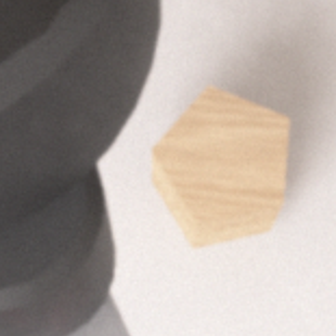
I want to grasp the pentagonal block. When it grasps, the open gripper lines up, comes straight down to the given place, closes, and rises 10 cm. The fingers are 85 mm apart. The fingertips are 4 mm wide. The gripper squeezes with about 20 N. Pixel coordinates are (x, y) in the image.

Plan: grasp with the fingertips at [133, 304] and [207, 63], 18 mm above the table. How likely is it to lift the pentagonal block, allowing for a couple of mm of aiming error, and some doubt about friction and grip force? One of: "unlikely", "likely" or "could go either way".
could go either way
